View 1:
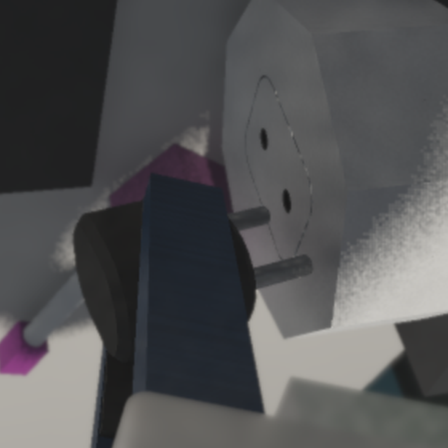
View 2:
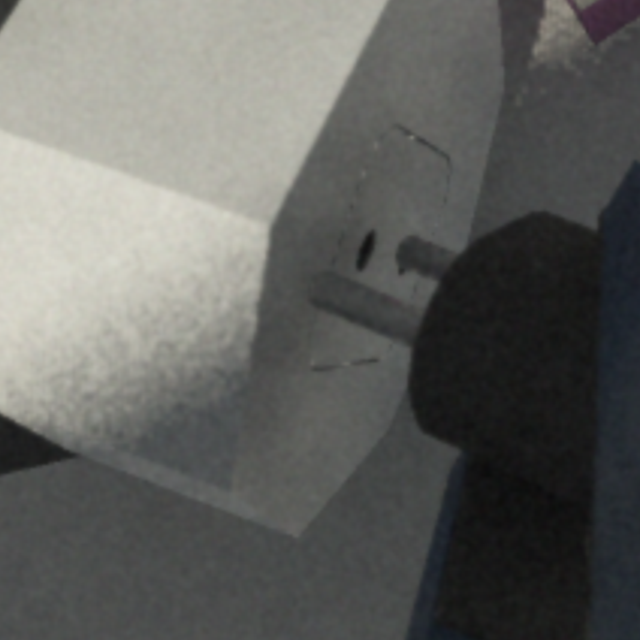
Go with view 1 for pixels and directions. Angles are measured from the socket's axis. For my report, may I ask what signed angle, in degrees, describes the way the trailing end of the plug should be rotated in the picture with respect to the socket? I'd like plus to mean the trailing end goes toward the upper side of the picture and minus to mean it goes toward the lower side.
+6°
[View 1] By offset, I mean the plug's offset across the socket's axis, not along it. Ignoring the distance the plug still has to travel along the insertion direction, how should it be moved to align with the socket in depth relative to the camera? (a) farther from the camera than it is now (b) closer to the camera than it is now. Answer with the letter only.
a
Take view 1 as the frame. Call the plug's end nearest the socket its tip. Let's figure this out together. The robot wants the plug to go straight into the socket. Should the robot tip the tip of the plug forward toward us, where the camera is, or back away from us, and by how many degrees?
Forward toward us, 7 degrees.
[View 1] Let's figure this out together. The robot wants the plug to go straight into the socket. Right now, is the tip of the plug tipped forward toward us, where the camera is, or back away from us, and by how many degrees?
Back away from us, 7 degrees.
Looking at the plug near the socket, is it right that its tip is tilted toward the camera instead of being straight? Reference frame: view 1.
No
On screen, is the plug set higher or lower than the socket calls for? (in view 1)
lower
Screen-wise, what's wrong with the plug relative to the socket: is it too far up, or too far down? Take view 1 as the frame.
It's too far down on the screen.
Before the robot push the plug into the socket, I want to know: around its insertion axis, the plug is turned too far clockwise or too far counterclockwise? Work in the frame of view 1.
Too far counterclockwise
